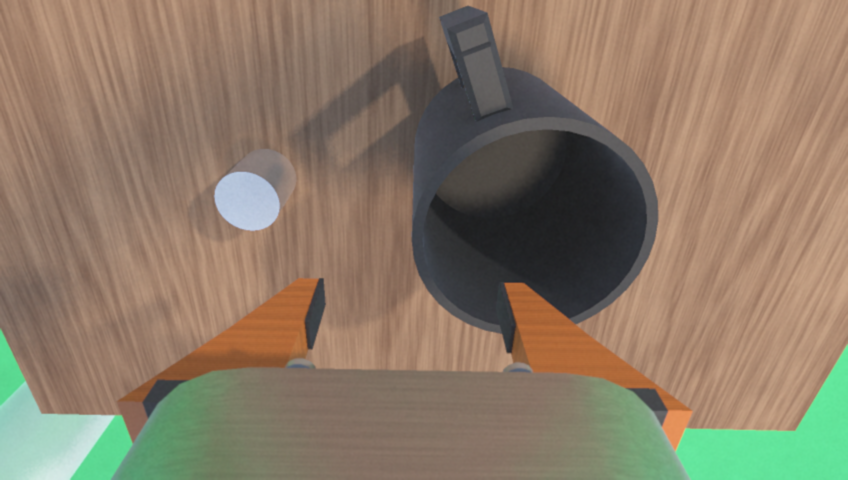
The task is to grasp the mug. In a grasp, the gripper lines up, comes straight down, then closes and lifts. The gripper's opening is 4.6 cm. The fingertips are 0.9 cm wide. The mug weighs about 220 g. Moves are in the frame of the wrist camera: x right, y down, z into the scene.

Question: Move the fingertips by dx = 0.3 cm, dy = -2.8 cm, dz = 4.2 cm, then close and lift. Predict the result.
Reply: It's held firmly, and lifts cleanly.

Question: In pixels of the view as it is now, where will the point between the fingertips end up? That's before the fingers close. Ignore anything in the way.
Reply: [422, 201]

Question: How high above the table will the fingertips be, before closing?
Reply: 7.1 cm

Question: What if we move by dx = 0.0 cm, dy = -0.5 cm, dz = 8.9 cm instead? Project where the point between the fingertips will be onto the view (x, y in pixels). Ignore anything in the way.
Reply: [416, 259]

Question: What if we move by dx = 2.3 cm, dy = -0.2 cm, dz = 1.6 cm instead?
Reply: [490, 281]
